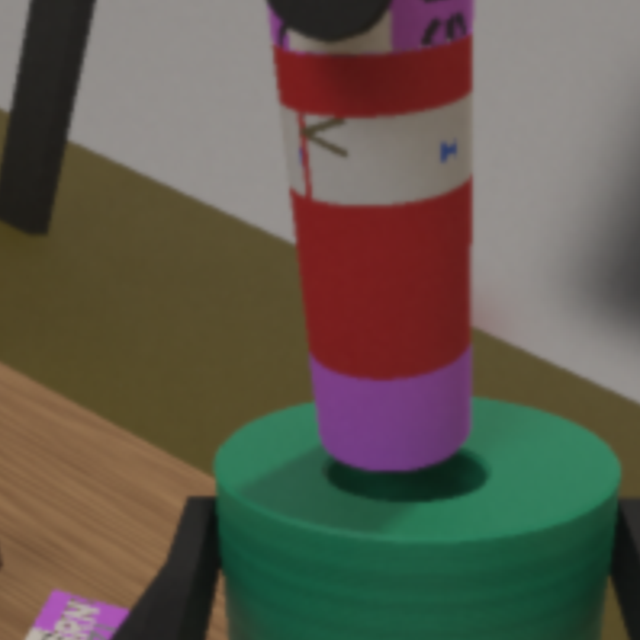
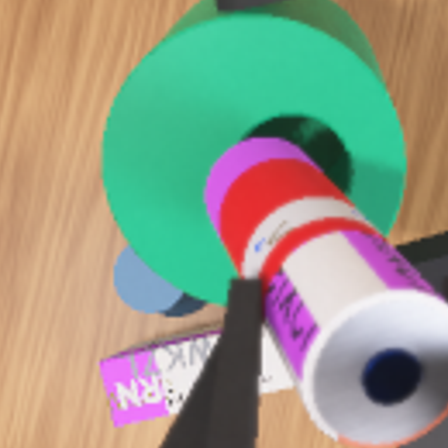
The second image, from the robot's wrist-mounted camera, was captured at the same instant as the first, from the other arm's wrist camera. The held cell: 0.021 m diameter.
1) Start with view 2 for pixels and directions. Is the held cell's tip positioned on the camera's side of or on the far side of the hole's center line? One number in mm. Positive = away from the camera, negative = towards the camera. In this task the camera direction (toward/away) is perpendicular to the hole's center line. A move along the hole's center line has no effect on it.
+3.3
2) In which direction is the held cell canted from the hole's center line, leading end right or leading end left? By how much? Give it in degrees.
left, 15°
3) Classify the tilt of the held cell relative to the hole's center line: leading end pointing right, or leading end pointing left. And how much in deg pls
left, 15°
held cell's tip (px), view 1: (394, 428)
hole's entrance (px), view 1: (406, 468)
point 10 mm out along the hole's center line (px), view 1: (408, 396)
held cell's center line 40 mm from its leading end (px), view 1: (377, 128)
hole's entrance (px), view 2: (292, 172)
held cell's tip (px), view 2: (262, 192)
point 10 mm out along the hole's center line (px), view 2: (291, 189)
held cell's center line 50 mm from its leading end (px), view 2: (340, 304)
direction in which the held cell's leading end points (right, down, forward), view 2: [-0.26, -0.38, 0.89]
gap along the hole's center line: 3.6 mm
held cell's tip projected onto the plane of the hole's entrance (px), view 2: (262, 186)
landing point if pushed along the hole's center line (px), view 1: (394, 452)
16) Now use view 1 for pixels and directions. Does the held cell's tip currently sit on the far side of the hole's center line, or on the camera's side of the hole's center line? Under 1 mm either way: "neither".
far side
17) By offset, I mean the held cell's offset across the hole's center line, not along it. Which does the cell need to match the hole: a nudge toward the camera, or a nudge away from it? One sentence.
It needs a nudge toward the camera.
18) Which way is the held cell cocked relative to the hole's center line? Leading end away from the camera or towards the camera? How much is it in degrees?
away, 15°
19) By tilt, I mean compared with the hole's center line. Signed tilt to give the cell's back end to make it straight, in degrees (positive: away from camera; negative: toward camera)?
+15°
